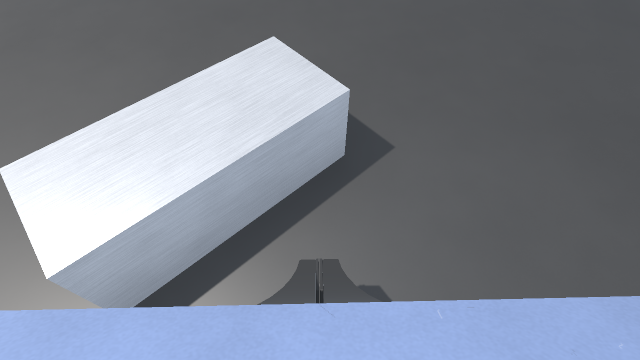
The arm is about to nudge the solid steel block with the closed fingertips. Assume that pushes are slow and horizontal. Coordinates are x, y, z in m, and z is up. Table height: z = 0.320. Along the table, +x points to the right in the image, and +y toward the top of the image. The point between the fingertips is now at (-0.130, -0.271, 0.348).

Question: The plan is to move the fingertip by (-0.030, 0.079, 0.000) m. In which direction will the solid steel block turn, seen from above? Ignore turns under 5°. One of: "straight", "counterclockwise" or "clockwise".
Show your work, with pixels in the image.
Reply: The push goes from (319, 268) to (260, 116).
In the image, it goes mostly up.
The center of mass is at (205, 160). Projected to the push's height, it's at (202, 154).
The push's line passes right of the center of mass.
Pushing up, right of the center of mass, turns it counterclockwise.
Answer: counterclockwise

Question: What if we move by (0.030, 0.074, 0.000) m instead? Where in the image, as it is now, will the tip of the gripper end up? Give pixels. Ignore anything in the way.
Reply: (380, 123)

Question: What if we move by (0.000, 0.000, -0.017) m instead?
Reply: (319, 284)
